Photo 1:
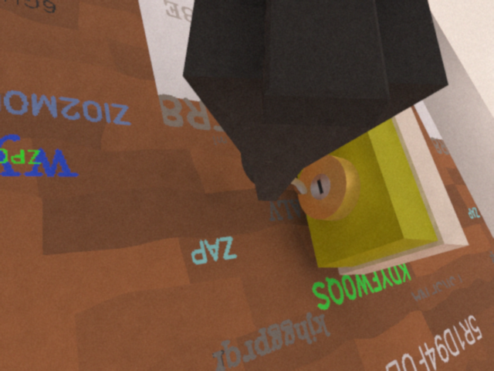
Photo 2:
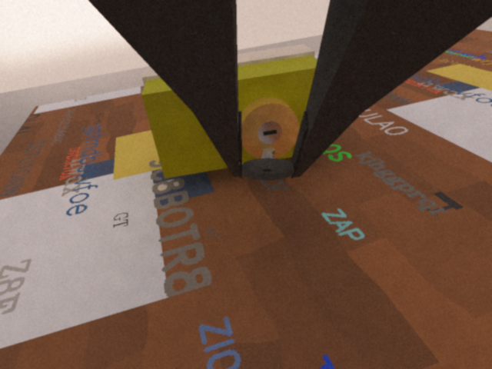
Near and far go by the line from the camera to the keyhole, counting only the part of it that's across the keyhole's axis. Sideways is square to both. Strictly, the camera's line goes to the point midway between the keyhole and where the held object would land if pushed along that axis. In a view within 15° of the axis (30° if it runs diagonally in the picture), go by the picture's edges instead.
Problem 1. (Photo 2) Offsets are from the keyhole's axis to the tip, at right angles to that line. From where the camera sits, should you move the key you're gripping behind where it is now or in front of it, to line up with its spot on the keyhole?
In front

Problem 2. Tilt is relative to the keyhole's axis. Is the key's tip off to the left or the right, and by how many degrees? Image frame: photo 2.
The right, 7.5°

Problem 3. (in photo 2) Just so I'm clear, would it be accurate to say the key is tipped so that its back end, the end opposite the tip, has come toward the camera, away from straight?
Yes

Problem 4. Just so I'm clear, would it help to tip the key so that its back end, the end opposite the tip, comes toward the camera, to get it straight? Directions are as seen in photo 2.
No

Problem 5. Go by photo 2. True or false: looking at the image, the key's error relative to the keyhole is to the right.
False
